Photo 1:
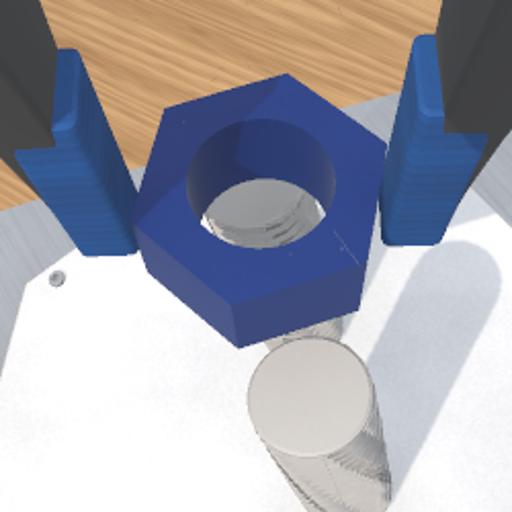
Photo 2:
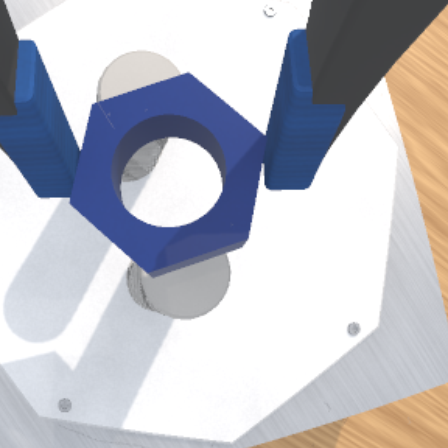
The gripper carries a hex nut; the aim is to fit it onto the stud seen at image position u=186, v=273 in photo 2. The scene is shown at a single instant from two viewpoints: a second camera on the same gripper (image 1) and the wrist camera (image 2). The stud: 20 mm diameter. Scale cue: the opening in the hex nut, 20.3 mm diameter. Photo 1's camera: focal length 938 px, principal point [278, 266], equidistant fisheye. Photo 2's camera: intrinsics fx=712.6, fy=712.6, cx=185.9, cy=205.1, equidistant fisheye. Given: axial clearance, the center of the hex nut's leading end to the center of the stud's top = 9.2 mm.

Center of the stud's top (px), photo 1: [250, 176]
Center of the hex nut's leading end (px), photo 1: [264, 236]
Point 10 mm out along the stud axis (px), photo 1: [239, 144]
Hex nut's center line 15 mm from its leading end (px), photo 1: [261, 188]
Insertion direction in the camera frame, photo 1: [0.16, 0.44, 0.88]
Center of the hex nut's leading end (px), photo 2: [171, 186]
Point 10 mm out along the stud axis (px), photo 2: [193, 271]
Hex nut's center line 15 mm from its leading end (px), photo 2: [168, 172]
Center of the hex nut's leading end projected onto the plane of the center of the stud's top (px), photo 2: [166, 193]
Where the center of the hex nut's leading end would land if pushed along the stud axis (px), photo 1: [274, 263]
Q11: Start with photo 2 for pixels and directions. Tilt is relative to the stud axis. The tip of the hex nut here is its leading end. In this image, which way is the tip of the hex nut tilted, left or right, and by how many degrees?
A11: Right, 8 degrees
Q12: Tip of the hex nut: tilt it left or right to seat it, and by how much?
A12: Left by 8°
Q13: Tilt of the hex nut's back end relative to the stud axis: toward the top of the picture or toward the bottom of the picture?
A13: Up
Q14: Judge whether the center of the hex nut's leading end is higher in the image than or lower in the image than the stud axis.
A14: Higher
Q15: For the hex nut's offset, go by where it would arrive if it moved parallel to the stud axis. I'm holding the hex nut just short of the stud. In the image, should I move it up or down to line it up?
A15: down
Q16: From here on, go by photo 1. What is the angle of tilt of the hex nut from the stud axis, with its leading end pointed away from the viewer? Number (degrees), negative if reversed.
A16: 4
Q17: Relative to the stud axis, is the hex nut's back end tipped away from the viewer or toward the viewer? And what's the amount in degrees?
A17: Toward, 4 degrees
